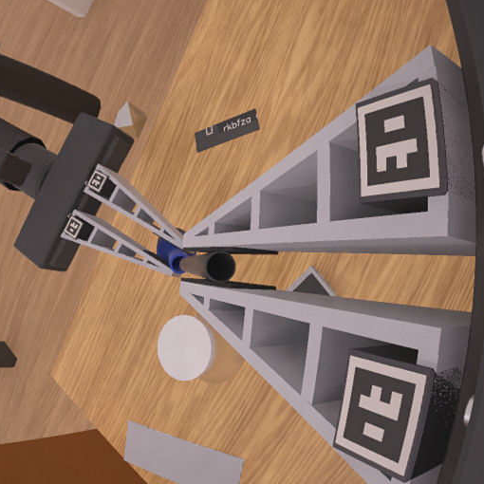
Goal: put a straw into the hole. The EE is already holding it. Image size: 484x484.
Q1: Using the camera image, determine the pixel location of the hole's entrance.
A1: (179, 264)

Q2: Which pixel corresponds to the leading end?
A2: (186, 264)

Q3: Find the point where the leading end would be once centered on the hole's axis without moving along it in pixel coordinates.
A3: (181, 270)

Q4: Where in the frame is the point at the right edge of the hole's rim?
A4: (187, 264)

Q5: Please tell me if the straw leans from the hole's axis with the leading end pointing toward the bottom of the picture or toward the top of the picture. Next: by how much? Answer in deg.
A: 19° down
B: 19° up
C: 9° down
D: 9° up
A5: C

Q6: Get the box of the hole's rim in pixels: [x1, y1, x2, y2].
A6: [171, 256, 187, 271]

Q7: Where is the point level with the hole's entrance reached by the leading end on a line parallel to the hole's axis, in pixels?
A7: (184, 258)

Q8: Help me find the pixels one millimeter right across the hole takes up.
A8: 1.3

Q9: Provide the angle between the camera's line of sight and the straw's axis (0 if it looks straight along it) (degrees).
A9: 4°

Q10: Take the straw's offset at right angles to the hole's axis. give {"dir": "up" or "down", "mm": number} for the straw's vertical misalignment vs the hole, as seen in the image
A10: {"dir": "up", "mm": 3.9}

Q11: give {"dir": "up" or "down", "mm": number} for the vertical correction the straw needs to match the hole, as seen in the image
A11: {"dir": "down", "mm": 3.9}

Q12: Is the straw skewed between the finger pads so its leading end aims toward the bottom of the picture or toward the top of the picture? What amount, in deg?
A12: 0°

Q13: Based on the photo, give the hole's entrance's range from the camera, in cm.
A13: 31.6 cm

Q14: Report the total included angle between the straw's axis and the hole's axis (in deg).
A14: 9°
